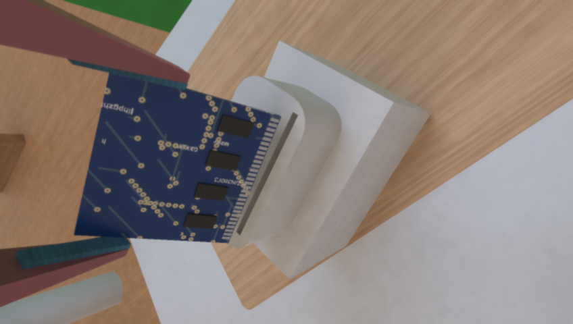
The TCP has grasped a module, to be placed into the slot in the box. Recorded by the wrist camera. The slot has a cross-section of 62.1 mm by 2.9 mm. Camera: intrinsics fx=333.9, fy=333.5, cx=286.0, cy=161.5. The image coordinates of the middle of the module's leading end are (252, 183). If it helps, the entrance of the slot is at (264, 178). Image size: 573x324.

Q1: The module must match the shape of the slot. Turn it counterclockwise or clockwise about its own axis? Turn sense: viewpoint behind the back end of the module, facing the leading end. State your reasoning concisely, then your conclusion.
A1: Across its leading end, its midline runs from (229, 240) to (279, 118)
Matched to the slot, that would run from (228, 238) to (281, 119)
So it's rolled about 3° counterclockwise
Final answer: clockwise
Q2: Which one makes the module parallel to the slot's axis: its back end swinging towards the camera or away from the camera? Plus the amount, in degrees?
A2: 21 deg towards
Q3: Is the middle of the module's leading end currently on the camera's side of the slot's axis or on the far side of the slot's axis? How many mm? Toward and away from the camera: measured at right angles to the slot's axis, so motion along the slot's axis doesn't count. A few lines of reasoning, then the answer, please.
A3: Leading end at (252, 183), slot at (264, 178)
Gap along the axis ≈ 8.0 mm
Pushed straight in, it lands at (265, 181)
Its miss has a component of 0.0 px towards the camera
Scale that way ≈ 1.81 px/mm
Offset = 0.0 / 1.81 = 0.0 mm
Final answer: 0.0 mm
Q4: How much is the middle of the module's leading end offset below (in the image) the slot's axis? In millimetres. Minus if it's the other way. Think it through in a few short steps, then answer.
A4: Leading end at (252, 183), slot at (264, 178)
Gap along the axis ≈ 8.0 mm
Pushed straight in, it lands at (265, 181)
Its miss has a component of 3.7 px down in the image
Scale that way ≈ 2.34 px/mm
Offset = 3.7 / 2.34 = 1.6 mm
Final answer: +1.6
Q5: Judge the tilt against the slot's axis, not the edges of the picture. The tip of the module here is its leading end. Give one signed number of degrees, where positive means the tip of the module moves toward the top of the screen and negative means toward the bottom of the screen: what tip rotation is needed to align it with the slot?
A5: 16
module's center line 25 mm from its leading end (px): (192, 174)
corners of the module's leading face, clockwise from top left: (279, 117), (280, 119), (229, 241), (228, 239)
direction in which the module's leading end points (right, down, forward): [0.84, 0.17, 0.52]
